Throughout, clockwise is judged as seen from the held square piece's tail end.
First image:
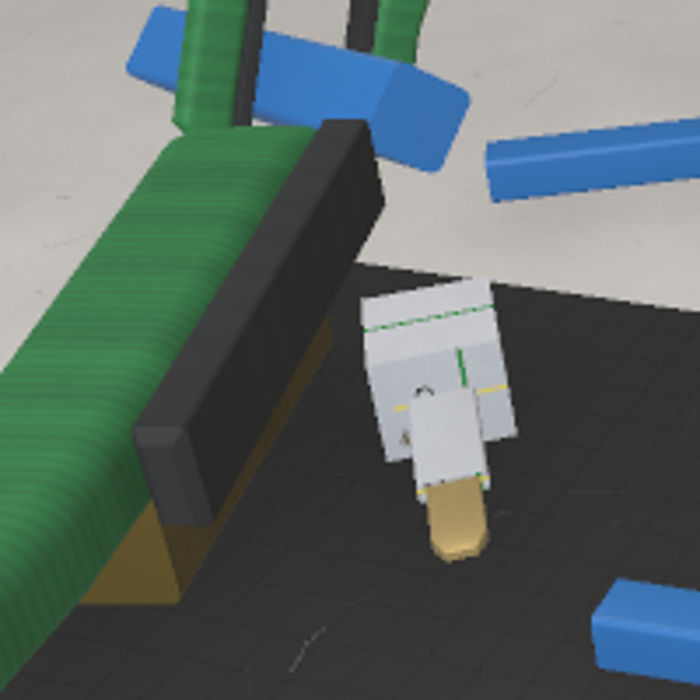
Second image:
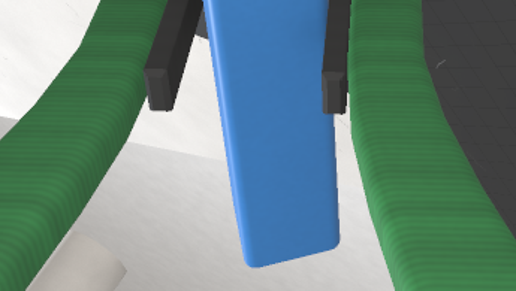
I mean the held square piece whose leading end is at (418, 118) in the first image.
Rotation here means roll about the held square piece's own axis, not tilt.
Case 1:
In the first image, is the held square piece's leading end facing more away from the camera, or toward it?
toward

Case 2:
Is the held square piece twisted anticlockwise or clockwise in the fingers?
anticlockwise
